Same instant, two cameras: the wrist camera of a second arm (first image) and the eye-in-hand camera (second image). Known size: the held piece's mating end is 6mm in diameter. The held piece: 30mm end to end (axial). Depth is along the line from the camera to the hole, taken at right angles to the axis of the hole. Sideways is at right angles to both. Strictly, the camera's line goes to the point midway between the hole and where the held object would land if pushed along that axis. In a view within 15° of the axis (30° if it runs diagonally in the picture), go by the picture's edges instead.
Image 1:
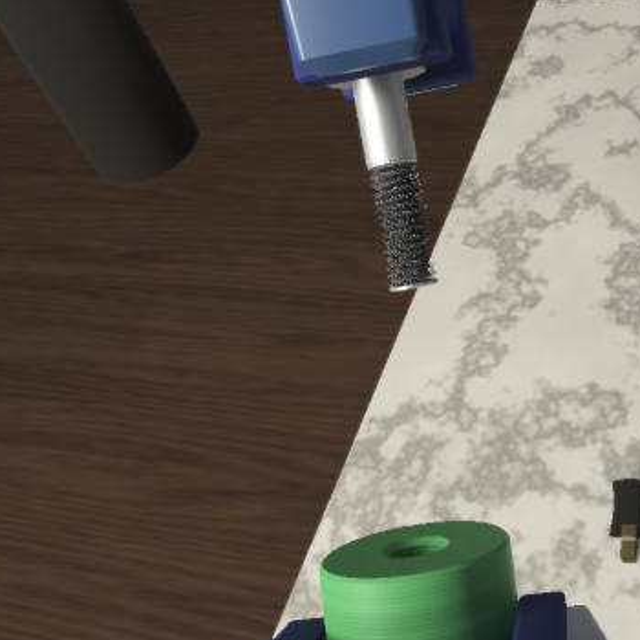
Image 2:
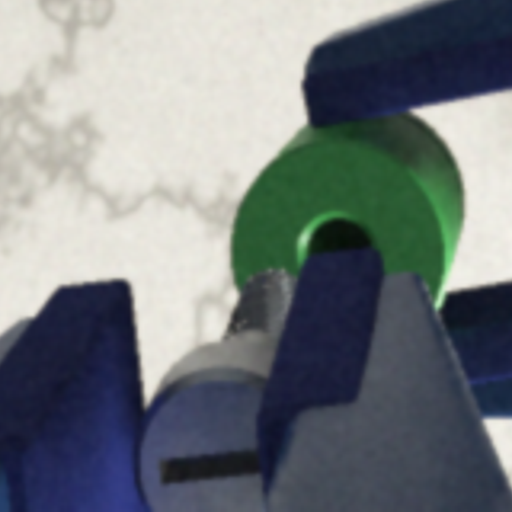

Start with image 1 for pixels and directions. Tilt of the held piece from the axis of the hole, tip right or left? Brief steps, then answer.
Tip at (414, 287)
20 mm back along its center line: (383, 115)
If it were straight, that would be at (393, 116)
The difference has a component of 10.2 px left
At about 8.69 px/mm, that's 10.2 / 8.69 = 1.2 mm
Its back end leans asin(1.2 / 20) = 3° that way, so its tip points right
Answer: right

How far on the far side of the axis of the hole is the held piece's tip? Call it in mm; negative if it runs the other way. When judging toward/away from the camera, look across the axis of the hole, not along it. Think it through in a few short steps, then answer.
Image 1: tip at (414, 287), hole at (415, 546)
Image 2: tip at (274, 305), hole at (338, 254)
Let g be the gap along the axis, d the offset away from image 1's camera, and s the offset to the right in image 1
s ≈ 3.5 mm
In image 1 it looks 28.3 mm out along the axis: 0.97 g + 0.25 d = 28.3
In image 2 it looks 5.9 mm out along the axis: 0.29 g + 0.75 d - 0.59 s = 5.9
Solving: g = 29.4 mm, d = -0.7 mm
Answer: -0.7

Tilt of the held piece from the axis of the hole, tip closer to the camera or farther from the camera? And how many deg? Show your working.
Tip at (414, 287)
20 mm back along its center line: (383, 115)
If it were straight, that would be at (393, 116)
The difference has a component of 2.1 px closer to the camera
At about 1.69 px/mm, that's 2.1 / 1.69 = 1.2 mm
Its back end leans asin(1.2 / 20) = 3° that way, so its tip points farther from the camera
Answer: farther, 3°

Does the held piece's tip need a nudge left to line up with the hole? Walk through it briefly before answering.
Tip at (414, 287), hole at (415, 546)
Gap along the axis ≈ 29.4 mm
Pushed straight in, it lands at (445, 543)
Its miss has a component of 31.1 px right
Scale that way ≈ 8.83 px/mm
Offset = 31.1 / 8.83 = 3.5 mm
Answer: yes
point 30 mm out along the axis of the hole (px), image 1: (383, 285)
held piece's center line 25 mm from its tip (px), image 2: (232, 432)
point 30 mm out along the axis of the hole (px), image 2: (282, 353)
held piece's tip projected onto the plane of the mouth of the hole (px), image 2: (330, 217)
